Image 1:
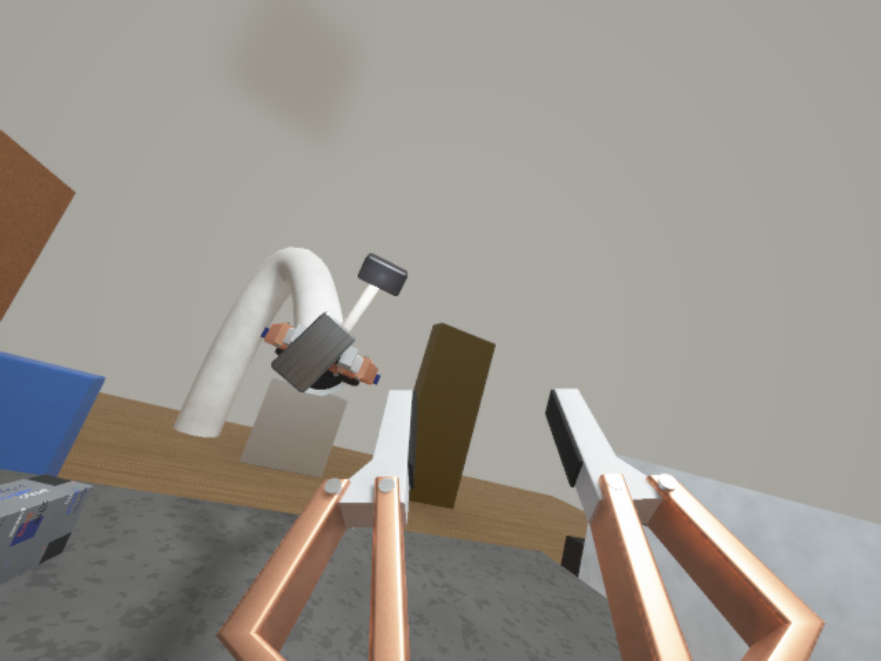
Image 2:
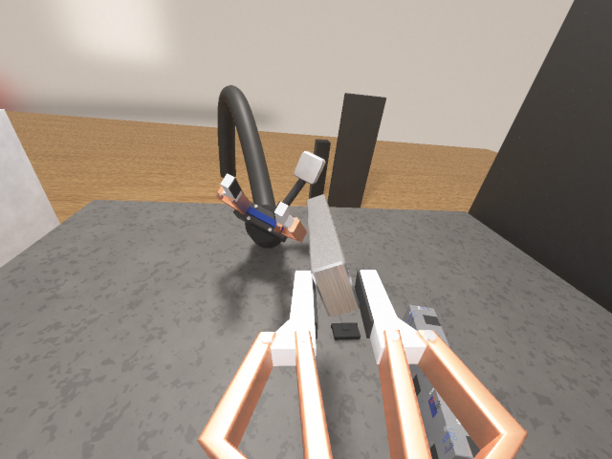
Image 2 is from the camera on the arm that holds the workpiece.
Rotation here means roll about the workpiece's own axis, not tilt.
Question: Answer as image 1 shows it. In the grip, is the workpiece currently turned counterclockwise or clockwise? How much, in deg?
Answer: 19° clockwise
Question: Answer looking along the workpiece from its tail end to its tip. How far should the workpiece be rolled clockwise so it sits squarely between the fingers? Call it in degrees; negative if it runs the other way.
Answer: +19
